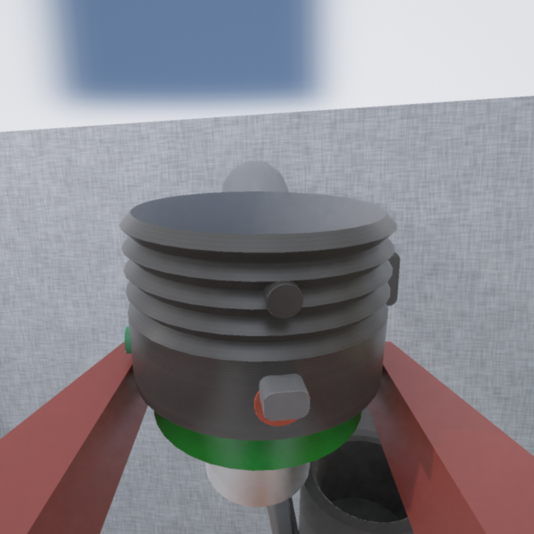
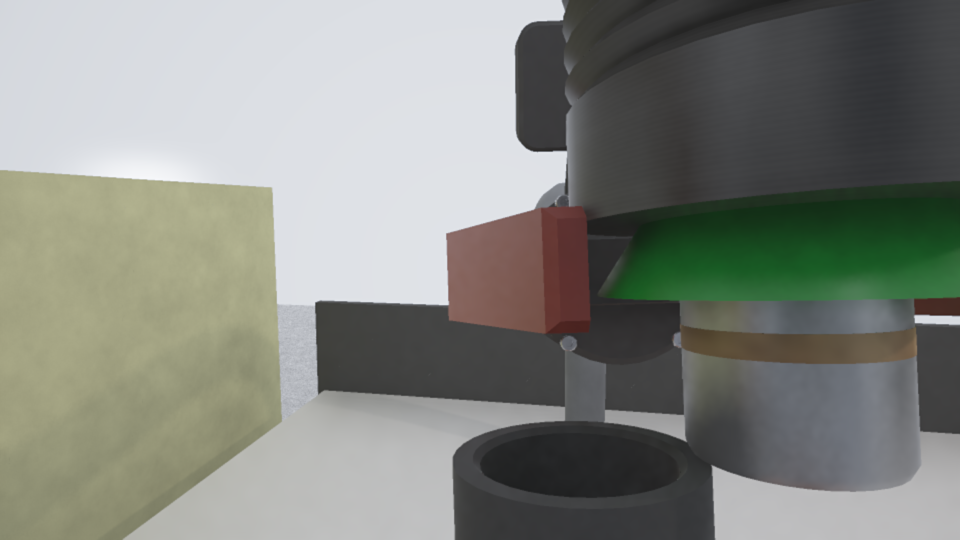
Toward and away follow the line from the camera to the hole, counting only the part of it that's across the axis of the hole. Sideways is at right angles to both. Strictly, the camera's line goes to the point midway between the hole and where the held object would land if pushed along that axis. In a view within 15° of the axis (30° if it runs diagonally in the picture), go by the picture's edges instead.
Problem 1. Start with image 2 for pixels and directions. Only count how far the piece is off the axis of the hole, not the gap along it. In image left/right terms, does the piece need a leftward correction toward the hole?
Yes
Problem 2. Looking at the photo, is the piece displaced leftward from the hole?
No
